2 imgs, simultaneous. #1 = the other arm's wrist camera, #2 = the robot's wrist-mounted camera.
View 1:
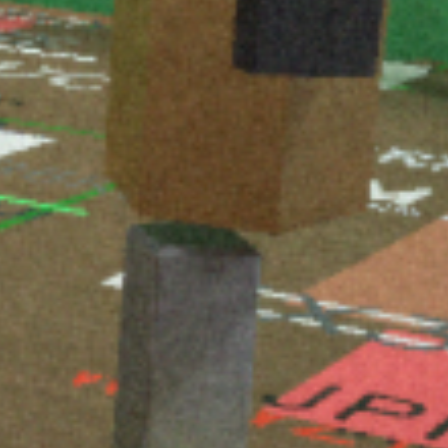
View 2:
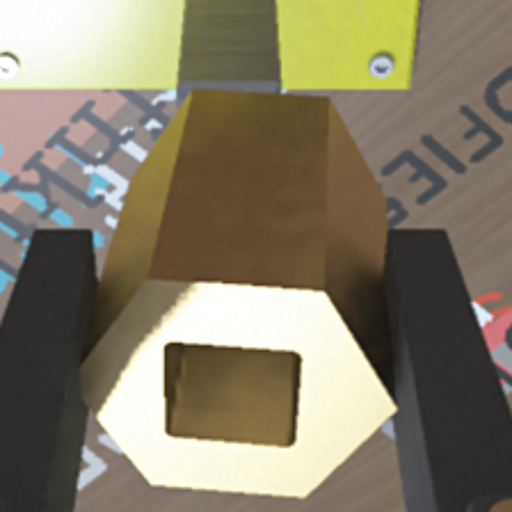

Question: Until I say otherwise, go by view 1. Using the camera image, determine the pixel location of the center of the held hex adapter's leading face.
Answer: x=234, y=192
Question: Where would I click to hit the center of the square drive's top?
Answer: x=193, y=234
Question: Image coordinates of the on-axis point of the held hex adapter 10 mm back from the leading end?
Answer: x=240, y=108
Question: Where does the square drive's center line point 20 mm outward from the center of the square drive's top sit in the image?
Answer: x=206, y=59
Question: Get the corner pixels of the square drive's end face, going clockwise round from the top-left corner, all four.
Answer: x=135, y=223, x=223, y=222, x=254, y=245, x=162, y=246
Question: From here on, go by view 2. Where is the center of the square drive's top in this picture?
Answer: x=229, y=130
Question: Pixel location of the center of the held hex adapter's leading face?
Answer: x=257, y=187
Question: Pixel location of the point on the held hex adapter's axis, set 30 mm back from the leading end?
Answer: x=235, y=360
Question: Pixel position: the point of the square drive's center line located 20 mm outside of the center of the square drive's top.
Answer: x=227, y=234
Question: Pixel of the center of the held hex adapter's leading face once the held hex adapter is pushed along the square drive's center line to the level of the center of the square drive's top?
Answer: x=256, y=168
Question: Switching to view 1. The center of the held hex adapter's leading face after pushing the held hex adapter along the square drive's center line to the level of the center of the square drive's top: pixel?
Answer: x=231, y=226
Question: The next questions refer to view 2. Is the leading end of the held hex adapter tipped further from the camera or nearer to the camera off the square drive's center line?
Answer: Further
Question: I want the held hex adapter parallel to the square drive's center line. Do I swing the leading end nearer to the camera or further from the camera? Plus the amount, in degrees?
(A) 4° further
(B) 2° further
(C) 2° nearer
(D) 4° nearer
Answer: C
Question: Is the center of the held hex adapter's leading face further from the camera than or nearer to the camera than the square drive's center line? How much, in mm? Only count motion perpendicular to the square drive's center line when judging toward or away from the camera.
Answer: Further, 5.7 mm
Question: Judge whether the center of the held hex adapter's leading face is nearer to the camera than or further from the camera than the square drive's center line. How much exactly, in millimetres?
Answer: Further, 5.7 mm
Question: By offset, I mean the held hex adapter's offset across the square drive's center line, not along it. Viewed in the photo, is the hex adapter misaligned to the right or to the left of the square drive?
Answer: Right
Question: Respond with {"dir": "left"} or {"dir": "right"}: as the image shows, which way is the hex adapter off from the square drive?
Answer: {"dir": "right"}
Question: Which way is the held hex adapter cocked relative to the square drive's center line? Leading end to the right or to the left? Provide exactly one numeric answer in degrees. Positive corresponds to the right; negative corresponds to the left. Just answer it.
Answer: 5
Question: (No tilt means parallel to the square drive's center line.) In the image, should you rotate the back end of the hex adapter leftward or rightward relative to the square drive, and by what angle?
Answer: Rightward, 5°
